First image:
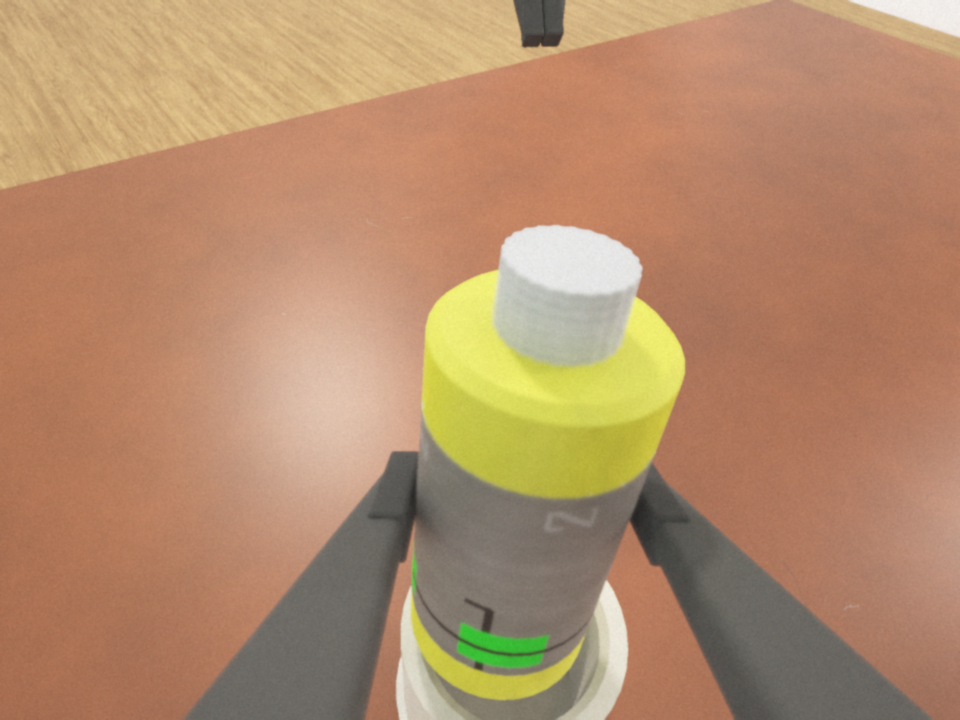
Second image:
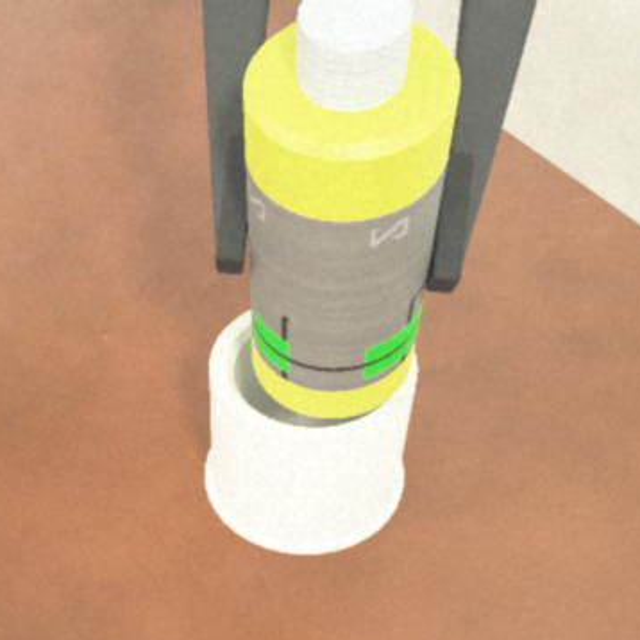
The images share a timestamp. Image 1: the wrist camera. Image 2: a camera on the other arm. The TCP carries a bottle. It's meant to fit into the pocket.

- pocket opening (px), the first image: (514,627)
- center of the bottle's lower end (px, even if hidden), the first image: (496,613)
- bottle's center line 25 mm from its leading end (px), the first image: (510,548)
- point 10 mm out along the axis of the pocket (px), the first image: (519,610)
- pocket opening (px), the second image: (312,364)
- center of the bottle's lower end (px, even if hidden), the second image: (331,357)
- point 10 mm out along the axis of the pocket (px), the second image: (315,334)
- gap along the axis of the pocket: 4.0 mm
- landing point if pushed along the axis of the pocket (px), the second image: (330,369)
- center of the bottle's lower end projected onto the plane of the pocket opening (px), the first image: (494,620)
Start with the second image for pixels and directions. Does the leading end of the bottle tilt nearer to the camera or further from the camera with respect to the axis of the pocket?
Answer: further
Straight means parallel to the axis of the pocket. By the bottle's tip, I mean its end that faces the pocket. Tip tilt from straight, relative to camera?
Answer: 9° away from the camera.
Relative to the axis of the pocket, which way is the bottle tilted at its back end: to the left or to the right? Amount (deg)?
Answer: left, 1°
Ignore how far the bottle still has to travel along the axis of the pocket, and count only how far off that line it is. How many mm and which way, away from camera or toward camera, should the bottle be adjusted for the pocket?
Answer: 1.3 mm away from the camera.
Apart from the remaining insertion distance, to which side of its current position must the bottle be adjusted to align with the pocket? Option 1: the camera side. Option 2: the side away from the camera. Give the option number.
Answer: 2
